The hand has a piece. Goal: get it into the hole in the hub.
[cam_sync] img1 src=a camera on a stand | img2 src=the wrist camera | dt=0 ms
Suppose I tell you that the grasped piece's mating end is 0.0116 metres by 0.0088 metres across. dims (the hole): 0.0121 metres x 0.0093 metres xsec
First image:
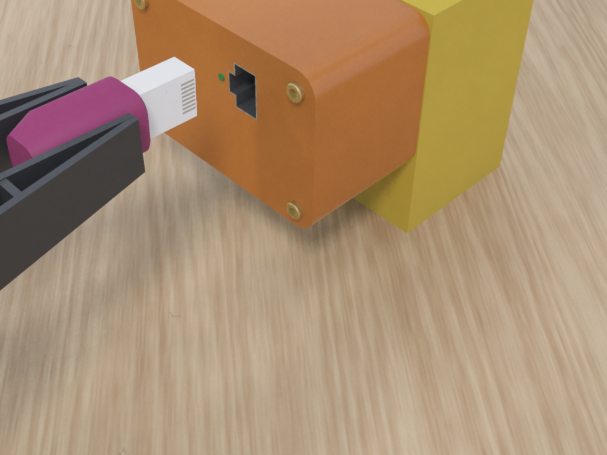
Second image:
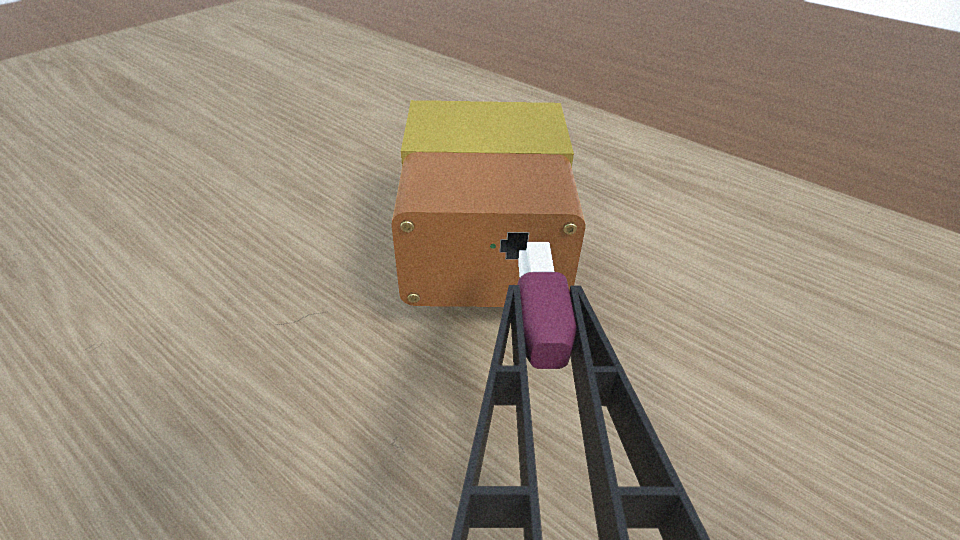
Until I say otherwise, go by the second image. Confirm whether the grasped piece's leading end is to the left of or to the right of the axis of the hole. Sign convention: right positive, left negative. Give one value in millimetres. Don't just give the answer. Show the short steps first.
Leading end at (536, 256), hole at (517, 246)
Gap along the axis ≈ 20.0 mm
Pushed straight in, it lands at (531, 217)
Its miss has a component of 17.5 px right
Scale that way ≈ 2.9 px/mm
Offset = 17.5 / 2.9 = 6.0 mm
Answer: 6.0

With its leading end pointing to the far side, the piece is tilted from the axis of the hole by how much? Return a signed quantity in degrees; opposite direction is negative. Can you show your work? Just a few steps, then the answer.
If it were straight, the piece would be seen about 42° from end-on
It's seen about 40° from end-on
Its back end leans 42 - 40 = 2° to the near side, so its leading end points to the far side
Answer: 2

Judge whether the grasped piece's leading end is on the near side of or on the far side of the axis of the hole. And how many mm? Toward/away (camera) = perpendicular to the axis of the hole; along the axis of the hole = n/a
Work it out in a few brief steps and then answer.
The second image: leading end at (536, 256), hole at (517, 246)
The first image: leading end at (186, 86), hole at (245, 91)
Let g be the gap along the axis, d the offset away from the second image's camera, and s the offset to the right in the second image
s ≈ 6.0 mm
In the second image it looks 3.7 mm out along the axis: 0.65 g + 0.76 d - 0.02 s = 3.7
In the first image it looks -6.8 mm across the axis (down is positive): 0.84 d + 0.55 s = -6.8
Solving: g = 19.9 mm, d = -12.0 mm
Answer: Near side, 12.0 mm

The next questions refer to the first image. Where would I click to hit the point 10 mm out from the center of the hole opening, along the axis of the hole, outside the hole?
(213, 108)

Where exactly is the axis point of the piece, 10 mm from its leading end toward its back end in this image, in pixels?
(149, 103)

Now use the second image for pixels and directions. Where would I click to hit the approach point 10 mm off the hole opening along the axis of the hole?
(518, 265)

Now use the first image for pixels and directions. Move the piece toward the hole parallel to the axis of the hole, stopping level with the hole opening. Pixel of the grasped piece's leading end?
(256, 51)

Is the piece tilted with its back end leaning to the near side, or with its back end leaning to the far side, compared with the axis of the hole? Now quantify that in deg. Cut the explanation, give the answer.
Near side, 1°

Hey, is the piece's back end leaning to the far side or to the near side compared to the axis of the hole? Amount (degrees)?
Near side, 1°
